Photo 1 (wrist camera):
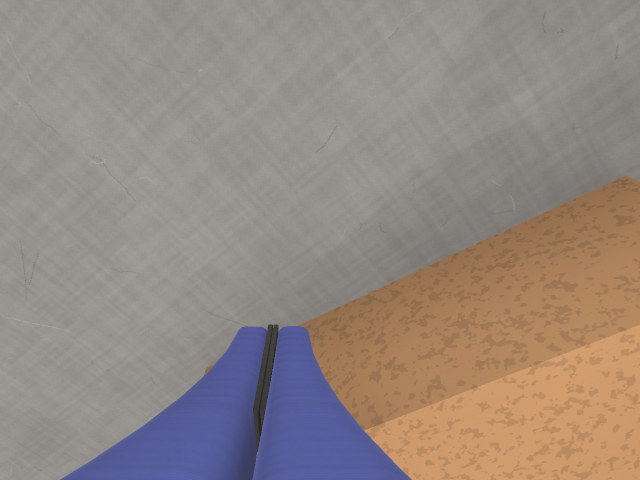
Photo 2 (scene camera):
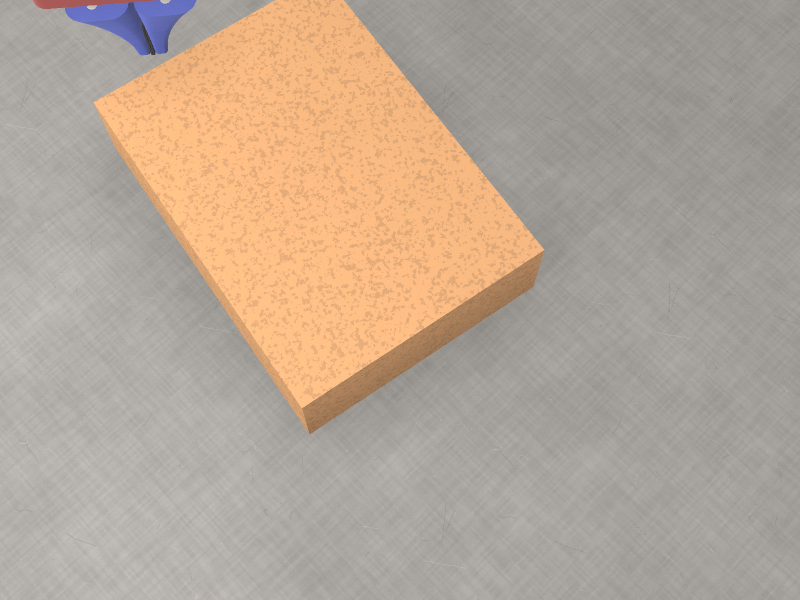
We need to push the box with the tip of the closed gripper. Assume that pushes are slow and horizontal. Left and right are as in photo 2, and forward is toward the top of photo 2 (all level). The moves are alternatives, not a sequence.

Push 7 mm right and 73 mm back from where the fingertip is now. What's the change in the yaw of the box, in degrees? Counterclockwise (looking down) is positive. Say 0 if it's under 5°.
22

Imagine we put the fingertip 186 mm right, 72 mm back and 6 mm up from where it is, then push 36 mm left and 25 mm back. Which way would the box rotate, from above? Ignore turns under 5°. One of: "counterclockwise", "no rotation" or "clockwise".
clockwise

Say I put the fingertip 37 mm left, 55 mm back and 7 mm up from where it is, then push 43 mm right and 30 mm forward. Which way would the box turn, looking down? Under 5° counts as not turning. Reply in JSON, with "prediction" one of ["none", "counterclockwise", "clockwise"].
{"prediction": "clockwise"}

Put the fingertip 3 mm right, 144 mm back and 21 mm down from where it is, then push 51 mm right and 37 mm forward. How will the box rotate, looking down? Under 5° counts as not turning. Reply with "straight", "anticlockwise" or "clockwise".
straight

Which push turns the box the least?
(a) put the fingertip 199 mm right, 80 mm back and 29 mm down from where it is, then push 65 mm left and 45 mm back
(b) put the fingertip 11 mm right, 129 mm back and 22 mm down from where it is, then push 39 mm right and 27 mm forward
(b)

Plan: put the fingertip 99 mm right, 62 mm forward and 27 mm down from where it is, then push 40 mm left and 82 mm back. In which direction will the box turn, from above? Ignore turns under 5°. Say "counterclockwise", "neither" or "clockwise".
counterclockwise

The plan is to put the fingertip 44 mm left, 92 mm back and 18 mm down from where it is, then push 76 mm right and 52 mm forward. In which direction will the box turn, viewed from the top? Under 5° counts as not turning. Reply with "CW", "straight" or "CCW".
CW

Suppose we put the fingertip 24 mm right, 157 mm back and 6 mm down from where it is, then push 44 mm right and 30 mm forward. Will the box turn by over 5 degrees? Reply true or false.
true

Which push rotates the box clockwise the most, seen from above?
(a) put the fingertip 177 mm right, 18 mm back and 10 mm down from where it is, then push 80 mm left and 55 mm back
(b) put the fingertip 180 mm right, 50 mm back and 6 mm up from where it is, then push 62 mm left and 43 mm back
(b)
